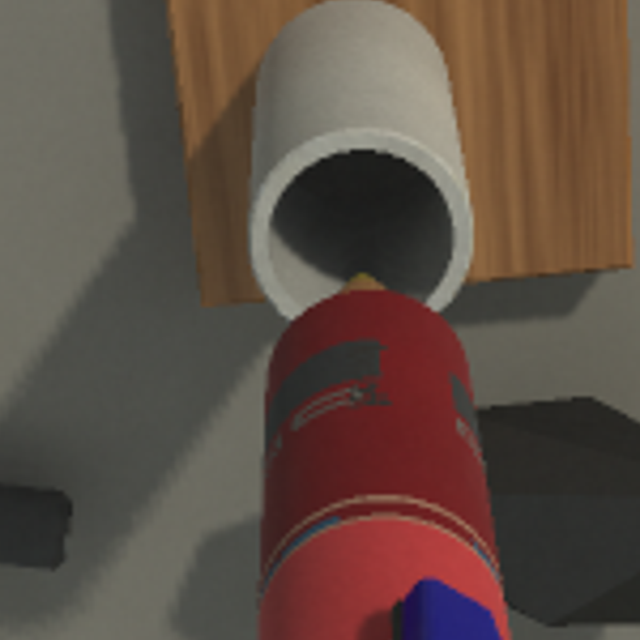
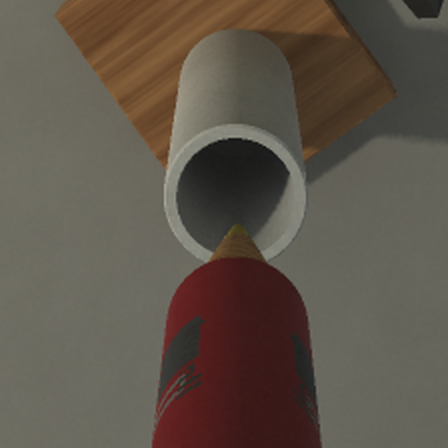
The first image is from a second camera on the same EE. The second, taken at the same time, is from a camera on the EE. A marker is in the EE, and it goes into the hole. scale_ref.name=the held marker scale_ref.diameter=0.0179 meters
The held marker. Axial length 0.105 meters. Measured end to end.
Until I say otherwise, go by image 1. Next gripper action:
It's lined up and straight, so guide it straight in.
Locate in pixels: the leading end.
(361, 282)
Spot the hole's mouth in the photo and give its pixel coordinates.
(360, 240)
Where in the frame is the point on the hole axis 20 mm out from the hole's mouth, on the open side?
(364, 314)
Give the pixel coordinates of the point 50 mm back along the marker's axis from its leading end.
(375, 509)
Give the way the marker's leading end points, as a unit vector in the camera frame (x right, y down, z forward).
[0.03, -0.51, 0.86]
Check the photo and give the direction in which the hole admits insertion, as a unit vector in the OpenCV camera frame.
[0.03, -0.51, 0.86]
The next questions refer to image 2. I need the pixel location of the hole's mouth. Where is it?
(235, 197)
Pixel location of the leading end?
(237, 230)
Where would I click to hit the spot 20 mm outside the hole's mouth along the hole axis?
(235, 262)
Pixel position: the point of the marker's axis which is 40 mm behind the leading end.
(237, 402)
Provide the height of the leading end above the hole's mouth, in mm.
10.7 mm
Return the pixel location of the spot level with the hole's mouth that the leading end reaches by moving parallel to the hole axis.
(237, 197)
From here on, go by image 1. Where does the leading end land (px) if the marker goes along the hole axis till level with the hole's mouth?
(359, 243)
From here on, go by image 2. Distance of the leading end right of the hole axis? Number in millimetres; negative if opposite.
0.3
